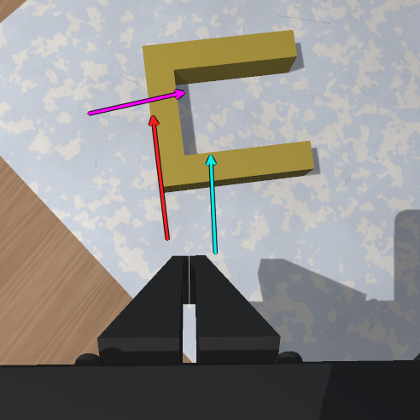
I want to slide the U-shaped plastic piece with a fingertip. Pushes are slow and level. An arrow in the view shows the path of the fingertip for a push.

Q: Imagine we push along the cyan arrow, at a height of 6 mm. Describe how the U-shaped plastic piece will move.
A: It slides along with almost no turn.
